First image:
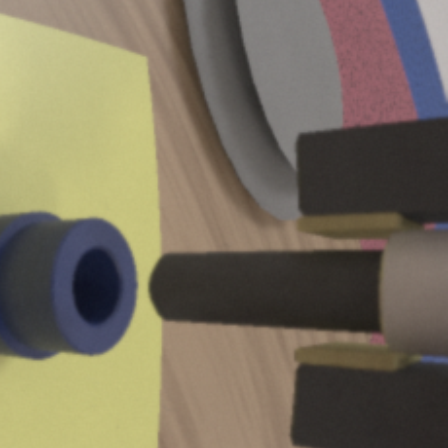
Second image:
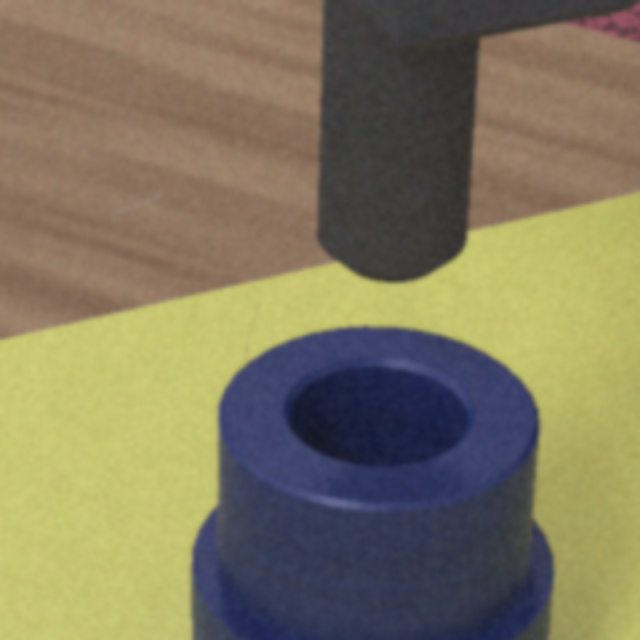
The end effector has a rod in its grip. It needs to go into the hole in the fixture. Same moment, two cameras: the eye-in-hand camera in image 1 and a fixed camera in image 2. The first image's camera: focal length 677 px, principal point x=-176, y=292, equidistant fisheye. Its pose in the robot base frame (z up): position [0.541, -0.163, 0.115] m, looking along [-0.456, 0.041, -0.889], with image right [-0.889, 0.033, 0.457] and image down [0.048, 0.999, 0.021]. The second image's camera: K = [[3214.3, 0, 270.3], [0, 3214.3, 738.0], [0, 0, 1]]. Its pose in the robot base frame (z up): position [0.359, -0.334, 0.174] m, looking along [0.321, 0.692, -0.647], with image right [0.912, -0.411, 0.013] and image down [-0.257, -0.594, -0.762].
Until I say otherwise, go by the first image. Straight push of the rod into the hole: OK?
Yes. It's lined up and straight, so slide it straight in.
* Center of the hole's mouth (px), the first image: x=99, y=286
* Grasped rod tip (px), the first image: x=160, y=286
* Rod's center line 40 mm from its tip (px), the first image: x=402, y=292
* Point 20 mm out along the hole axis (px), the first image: x=196, y=288
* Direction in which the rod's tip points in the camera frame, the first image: [-0.46, -0.02, 0.89]
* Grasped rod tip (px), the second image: x=391, y=255
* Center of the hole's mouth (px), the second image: x=379, y=411
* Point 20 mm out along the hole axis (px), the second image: x=388, y=174
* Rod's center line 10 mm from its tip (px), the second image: x=396, y=131
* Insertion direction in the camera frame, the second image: [-0.01, 0.76, 0.65]
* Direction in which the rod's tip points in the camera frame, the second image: [-0.01, 0.76, 0.65]
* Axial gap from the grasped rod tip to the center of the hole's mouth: 13.4 mm
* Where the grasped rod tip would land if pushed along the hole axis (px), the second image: x=384, y=411
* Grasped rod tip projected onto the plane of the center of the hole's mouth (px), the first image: x=97, y=285
